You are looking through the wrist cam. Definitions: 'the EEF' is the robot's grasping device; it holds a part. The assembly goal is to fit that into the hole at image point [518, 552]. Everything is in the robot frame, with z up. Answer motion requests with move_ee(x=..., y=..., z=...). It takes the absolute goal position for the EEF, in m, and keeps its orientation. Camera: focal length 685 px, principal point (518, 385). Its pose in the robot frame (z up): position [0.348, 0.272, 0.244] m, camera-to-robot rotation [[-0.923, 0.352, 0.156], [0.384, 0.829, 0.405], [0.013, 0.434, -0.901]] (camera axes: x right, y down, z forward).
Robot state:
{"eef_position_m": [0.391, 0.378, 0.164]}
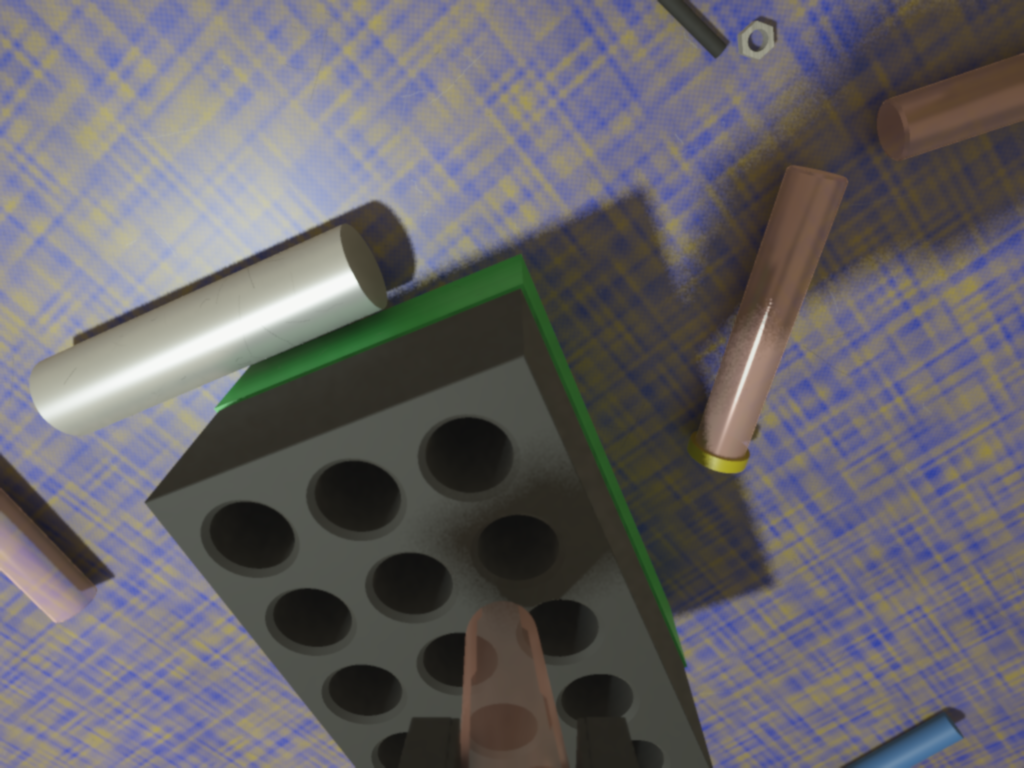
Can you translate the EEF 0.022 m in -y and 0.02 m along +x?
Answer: move_ee(x=0.411, y=0.356, z=0.164)
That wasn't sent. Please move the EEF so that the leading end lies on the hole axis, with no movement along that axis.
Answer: move_ee(x=0.380, y=0.364, z=0.164)
